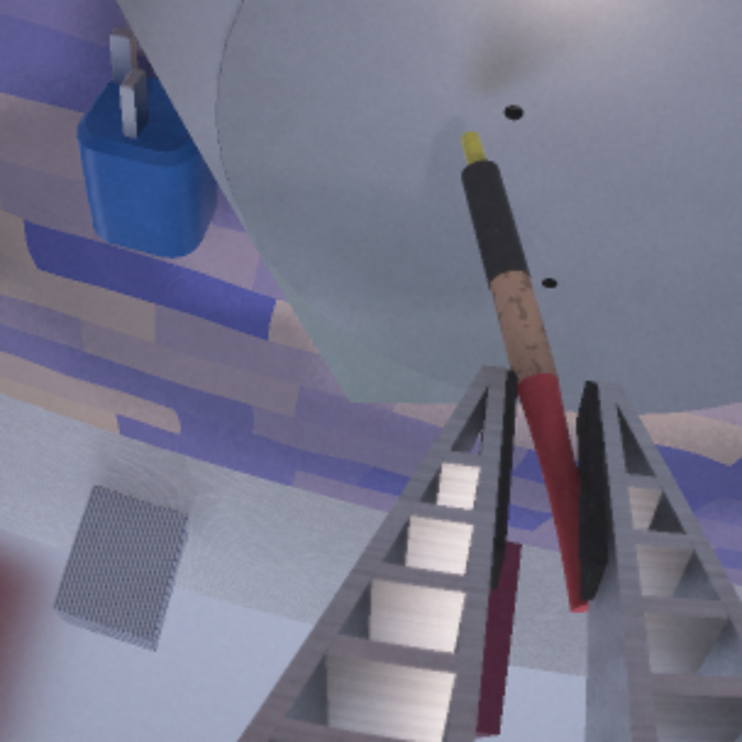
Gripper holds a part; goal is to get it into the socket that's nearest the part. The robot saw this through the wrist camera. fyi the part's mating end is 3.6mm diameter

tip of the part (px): [470, 137]
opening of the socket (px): [513, 112]
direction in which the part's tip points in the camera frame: [-0.18, -0.83, 0.53]
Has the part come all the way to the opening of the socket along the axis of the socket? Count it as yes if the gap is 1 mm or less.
no
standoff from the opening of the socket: 8.3 mm
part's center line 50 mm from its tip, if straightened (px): [428, 361]
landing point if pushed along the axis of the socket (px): [475, 110]
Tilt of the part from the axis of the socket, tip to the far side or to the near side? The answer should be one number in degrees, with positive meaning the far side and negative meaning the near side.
-3.4
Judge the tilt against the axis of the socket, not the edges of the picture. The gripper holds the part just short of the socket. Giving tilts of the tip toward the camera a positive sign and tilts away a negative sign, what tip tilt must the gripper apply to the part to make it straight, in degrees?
-3.4°
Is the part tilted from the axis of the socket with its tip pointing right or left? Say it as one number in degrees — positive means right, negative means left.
-18.7
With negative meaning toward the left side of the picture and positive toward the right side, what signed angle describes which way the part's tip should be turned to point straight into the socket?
+18.7°
